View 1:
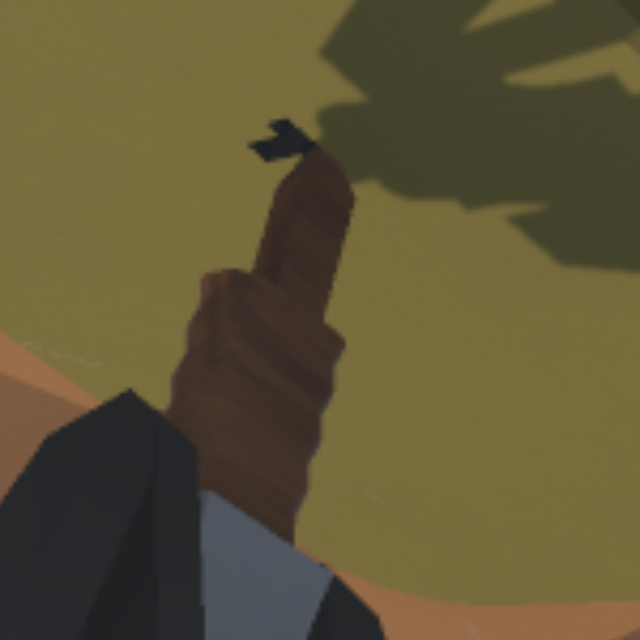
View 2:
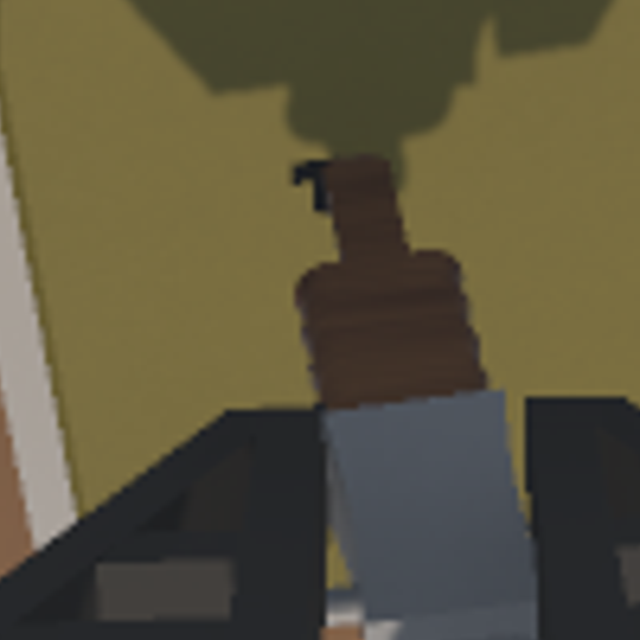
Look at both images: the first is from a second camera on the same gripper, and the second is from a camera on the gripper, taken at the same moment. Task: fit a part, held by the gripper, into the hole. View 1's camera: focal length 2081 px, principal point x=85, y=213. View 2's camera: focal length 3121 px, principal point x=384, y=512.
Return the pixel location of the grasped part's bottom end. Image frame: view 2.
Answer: x=352, y=167

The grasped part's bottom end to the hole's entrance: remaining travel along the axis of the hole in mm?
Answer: 0 mm

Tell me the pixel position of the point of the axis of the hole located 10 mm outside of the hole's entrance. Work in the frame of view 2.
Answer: x=348, y=313

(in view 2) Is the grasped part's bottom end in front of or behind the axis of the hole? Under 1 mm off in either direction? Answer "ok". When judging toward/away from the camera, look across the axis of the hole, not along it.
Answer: in front

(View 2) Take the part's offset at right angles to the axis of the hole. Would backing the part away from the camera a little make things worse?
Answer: No

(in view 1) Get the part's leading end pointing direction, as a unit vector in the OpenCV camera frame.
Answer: [0.28, -0.84, 0.46]

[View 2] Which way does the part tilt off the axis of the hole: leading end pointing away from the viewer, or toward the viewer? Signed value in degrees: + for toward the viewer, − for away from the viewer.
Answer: -1

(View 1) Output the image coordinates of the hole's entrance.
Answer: x=283, y=146

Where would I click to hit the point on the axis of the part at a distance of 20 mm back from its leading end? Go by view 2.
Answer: x=408, y=425

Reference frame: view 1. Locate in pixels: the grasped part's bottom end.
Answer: x=317, y=158

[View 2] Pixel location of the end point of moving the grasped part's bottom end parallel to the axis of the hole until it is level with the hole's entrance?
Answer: x=352, y=165

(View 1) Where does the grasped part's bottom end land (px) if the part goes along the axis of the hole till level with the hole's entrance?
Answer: x=318, y=155

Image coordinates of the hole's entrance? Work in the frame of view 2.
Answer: x=329, y=186

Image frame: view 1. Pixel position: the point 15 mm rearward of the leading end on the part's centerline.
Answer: x=248, y=405

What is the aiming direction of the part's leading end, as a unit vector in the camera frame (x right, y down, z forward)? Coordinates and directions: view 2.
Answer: [-0.15, -0.73, 0.67]

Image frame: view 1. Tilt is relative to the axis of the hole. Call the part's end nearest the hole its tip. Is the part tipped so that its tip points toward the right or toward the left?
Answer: Its tip points toward the left.

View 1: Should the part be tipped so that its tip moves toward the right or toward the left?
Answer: Its tip should move toward the right.
